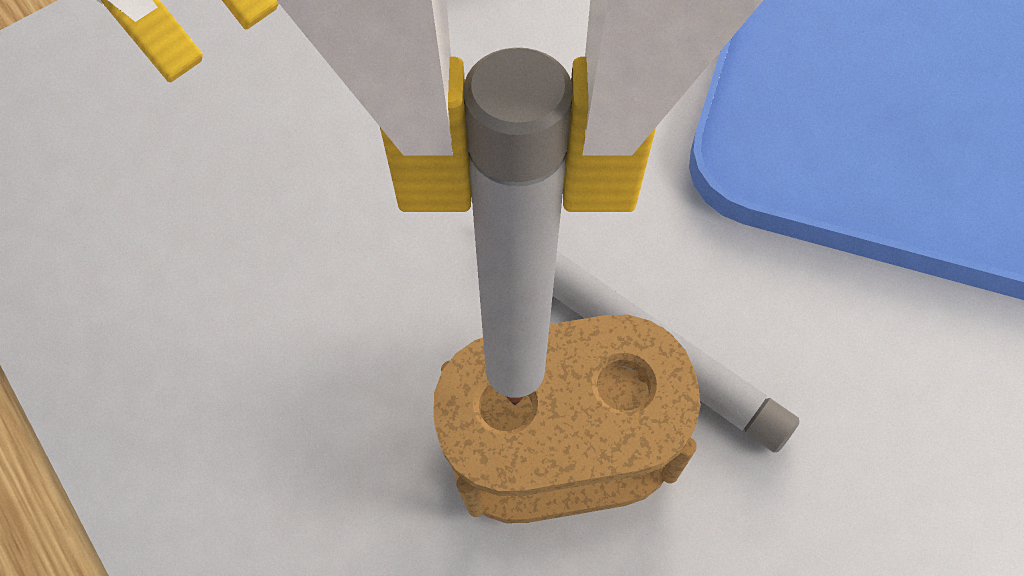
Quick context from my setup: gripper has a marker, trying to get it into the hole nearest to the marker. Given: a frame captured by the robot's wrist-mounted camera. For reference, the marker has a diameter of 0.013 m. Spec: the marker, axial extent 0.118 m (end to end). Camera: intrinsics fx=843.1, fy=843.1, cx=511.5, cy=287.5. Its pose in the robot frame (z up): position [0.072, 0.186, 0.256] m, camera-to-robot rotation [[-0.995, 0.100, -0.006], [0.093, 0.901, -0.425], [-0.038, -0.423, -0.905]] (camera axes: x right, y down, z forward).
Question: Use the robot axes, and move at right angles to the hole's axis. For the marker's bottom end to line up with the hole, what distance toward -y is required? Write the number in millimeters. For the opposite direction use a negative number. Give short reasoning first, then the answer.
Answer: Move to the right ≈ -2.4 mm, along [-1.00, -0.03, 0.00]
Move further from the camera ≈ 3.8 mm, along [0.03, -1.00, 0.00]
y: -2.4 × -0.03 + 3.8 × -1.0 = -3.7 mm
So: 3.7
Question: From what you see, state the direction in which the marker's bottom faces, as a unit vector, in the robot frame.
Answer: [0.04, 0.01, -1.00]
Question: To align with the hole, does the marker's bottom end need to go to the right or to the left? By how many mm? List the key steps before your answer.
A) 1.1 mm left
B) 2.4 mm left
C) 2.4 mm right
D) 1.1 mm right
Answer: Bottom at (514, 402), hole at (505, 403)
Gap along the axis ≈ 11.8 mm
Pushed straight in, it lands at (516, 416)
Its miss has a component of 9.3 px to the right
Scale that way ≈ 3.9 px/mm
Offset = 9.3 / 3.9 = 2.4 mm
So: B
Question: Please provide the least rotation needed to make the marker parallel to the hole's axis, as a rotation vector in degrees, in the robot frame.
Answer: [-1, 2, 0]
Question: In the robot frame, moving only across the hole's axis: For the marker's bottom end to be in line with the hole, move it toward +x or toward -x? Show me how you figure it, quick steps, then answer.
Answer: Move to the right ≈ -2.4 mm, along [-1.00, -0.03, 0.00]
Move further from the camera ≈ 3.8 mm, along [0.03, -1.00, 0.00]
x: -2.4 × -1.0 + 3.8 × 0.03 = 2.5 mm
So: +x
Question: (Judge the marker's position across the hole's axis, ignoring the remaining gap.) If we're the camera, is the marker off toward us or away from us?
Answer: toward us
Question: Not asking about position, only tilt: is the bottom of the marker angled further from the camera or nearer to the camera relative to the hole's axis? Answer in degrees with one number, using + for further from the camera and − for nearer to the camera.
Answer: -1
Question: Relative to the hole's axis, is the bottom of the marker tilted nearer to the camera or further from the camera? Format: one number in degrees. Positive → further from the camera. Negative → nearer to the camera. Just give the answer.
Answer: -1
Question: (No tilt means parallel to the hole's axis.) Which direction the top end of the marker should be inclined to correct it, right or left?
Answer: It should be inclined to the left.
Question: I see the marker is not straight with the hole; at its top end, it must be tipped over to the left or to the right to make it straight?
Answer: It must be tipped to the left.
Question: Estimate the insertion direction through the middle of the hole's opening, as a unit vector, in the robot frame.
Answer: [0.00, 0.00, -1.00]
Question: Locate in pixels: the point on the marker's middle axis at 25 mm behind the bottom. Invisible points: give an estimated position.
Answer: (515, 365)
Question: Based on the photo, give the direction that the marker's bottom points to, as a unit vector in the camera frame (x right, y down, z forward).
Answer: [0.00, 0.44, 0.90]
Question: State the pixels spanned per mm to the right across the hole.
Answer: 3.9
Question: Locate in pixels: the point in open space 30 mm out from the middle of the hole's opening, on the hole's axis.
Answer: (499, 363)
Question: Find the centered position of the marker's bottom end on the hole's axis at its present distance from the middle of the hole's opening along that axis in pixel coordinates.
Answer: (503, 388)
